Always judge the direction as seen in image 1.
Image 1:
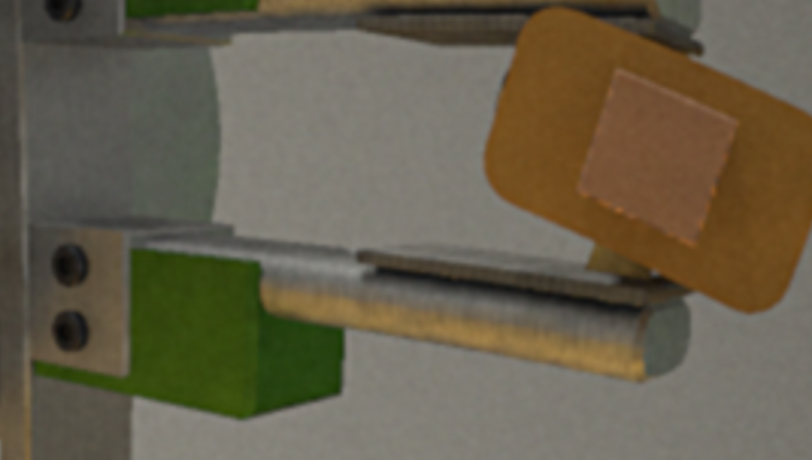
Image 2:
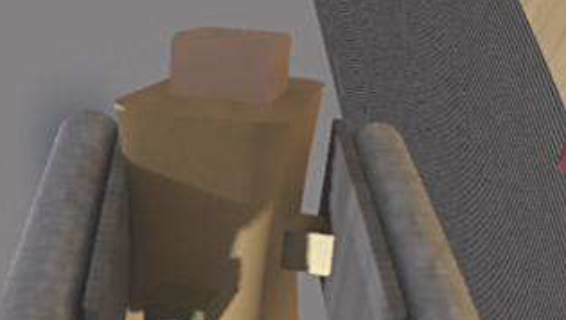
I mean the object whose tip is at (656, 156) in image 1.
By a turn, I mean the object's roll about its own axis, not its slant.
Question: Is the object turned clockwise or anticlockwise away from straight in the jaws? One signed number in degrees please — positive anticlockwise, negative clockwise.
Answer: -18
